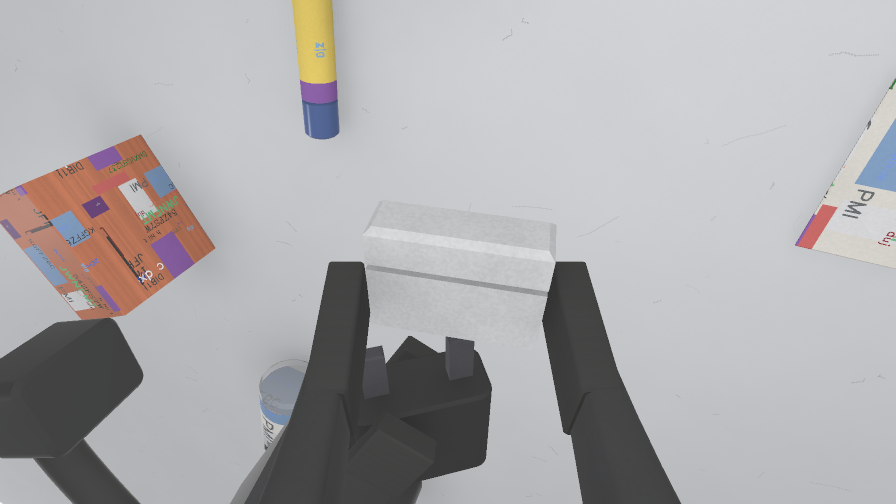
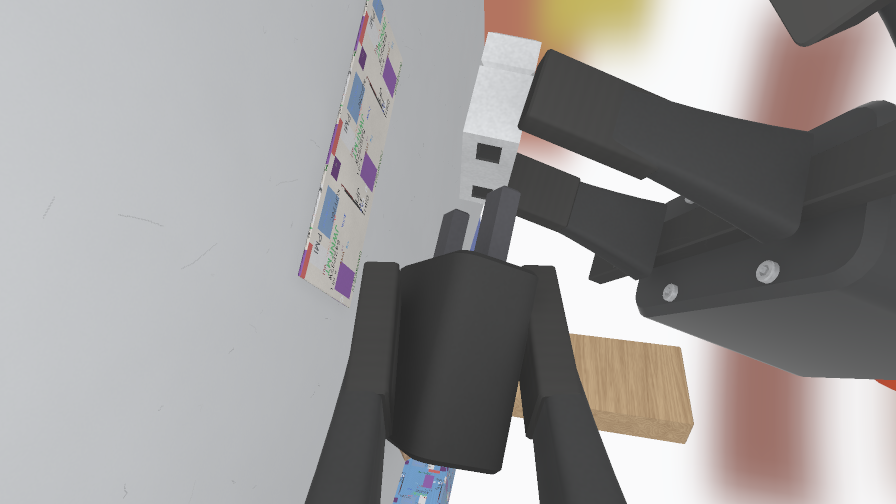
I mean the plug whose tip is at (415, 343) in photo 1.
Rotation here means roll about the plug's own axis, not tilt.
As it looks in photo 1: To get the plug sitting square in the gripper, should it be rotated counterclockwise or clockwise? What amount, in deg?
clockwise, 22°

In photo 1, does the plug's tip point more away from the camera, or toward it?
toward
